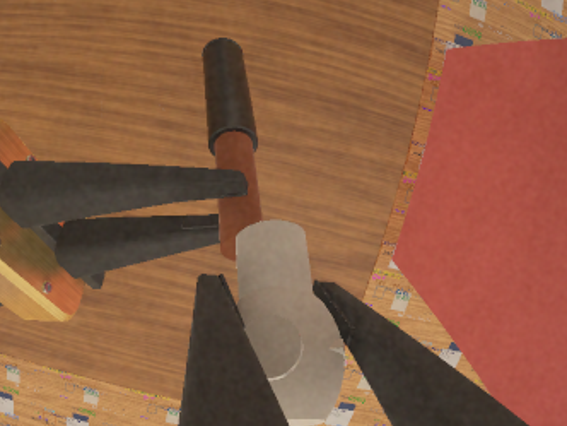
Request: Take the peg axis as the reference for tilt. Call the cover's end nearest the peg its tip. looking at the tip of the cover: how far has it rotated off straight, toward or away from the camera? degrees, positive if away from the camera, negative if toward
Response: -7.0°
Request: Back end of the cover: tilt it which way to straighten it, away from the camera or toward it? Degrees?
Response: Toward the camera, 7.0°
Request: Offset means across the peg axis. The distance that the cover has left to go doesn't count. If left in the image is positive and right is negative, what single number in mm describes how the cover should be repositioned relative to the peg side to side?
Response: +8.3 mm
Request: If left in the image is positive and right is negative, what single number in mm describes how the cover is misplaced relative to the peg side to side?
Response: -8.3 mm
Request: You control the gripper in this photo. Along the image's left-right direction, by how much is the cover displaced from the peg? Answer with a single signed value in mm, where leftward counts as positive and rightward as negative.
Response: -8.3 mm
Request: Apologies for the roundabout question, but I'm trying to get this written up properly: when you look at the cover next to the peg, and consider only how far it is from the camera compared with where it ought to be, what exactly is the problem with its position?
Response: It's too close to the camera
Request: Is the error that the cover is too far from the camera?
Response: No
